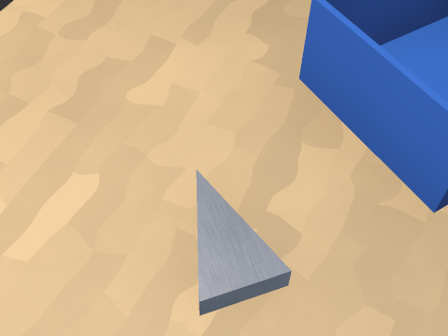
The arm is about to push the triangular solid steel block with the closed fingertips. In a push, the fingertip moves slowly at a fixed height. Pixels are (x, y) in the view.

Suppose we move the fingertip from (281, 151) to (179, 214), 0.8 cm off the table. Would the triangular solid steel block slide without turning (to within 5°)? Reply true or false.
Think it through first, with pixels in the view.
In the view, it goes mostly left.
The center of mass is at (227, 251).
The push's line passes above the center of mass.
Pushing left, above the center of mass, turns it counterclockwise.
Answer: false
